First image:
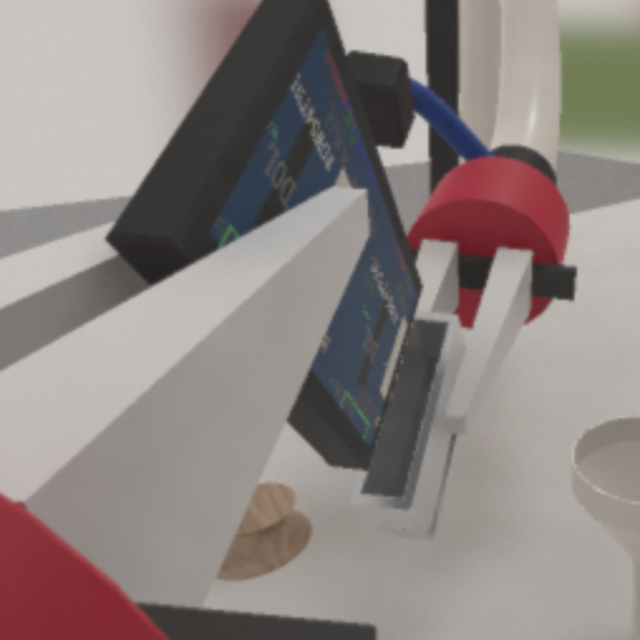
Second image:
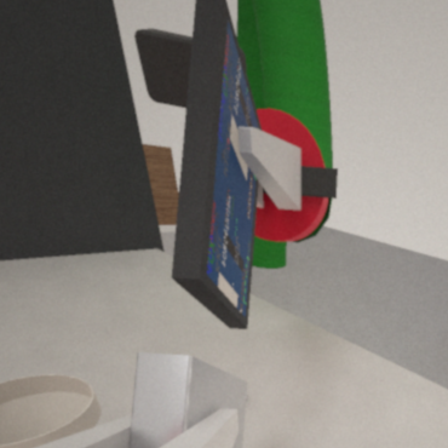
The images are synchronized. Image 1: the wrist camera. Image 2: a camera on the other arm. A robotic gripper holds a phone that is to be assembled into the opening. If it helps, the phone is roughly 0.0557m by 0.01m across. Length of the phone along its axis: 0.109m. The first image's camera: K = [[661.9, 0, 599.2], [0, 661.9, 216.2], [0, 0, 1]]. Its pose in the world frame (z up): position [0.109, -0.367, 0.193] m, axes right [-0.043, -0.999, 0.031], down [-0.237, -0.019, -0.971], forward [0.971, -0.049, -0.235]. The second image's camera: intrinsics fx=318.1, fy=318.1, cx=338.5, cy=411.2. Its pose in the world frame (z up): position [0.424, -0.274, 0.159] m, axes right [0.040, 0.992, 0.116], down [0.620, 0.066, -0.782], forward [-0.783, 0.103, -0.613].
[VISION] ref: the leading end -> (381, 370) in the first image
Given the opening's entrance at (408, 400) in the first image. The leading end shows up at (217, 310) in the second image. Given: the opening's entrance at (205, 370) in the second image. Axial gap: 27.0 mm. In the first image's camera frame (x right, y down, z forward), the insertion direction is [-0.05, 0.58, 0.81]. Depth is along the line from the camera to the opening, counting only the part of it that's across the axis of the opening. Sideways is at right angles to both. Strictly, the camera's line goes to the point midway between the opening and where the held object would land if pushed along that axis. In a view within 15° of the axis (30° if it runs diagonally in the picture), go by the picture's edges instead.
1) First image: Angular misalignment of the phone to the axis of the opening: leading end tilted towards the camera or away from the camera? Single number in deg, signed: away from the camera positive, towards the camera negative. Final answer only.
0.0
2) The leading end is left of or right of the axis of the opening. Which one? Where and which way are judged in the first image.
left
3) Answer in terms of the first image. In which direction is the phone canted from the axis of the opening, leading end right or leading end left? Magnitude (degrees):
0.0°
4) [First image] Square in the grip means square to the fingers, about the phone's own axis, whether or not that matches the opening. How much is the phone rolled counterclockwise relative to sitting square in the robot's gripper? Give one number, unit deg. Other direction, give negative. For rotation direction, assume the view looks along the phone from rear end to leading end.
-1.5
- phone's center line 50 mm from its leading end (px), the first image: (333, 282)
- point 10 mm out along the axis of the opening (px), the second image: (206, 347)
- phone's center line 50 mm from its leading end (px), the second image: (225, 198)
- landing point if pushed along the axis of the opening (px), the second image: (212, 371)
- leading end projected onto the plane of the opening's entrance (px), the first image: (399, 403)
